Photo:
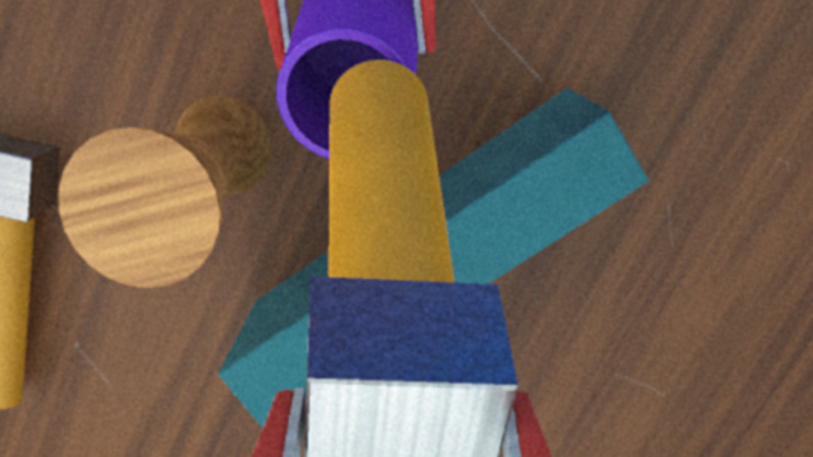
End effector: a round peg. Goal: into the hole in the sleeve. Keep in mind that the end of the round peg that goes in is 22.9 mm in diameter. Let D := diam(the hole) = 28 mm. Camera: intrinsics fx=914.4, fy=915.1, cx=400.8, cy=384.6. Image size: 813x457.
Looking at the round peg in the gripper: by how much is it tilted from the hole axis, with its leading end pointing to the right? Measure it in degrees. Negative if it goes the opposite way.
-5.6

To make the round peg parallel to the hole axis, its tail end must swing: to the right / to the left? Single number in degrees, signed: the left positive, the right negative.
5.6

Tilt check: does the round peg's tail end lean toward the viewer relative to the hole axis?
no

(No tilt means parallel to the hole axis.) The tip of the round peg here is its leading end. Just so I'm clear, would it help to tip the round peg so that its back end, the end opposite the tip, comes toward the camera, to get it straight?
Yes

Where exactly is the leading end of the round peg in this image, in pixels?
[379, 106]

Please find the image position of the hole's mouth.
[345, 99]

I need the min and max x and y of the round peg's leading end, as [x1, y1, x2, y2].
[330, 60, 427, 150]

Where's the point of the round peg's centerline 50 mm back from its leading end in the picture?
[388, 234]

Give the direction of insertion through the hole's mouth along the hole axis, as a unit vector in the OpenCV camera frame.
[0.03, -0.66, 0.75]

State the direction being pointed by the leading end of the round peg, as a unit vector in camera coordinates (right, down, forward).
[-0.05, -0.71, 0.70]

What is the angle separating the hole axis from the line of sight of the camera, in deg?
24.5 deg

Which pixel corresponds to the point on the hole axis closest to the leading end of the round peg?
[344, 102]

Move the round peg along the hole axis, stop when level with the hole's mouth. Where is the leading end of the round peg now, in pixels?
[379, 103]
